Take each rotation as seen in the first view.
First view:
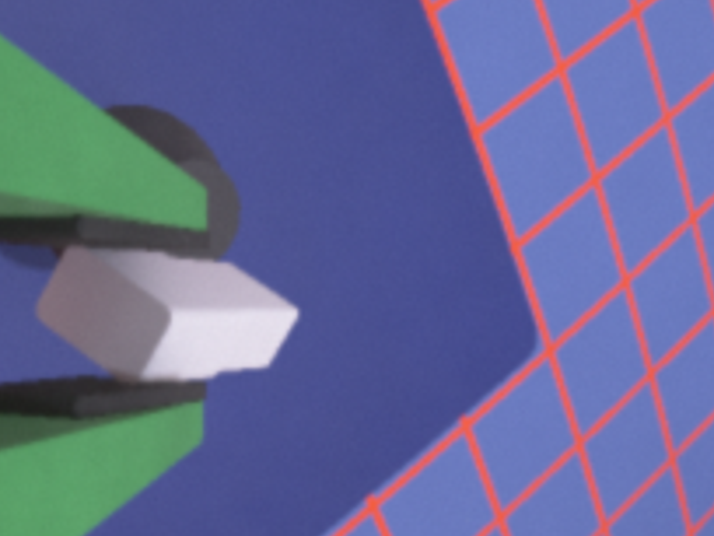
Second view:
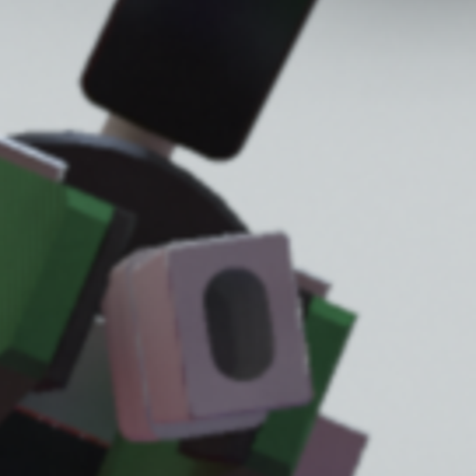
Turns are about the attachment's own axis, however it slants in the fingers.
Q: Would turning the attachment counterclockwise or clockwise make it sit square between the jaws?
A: Counterclockwise
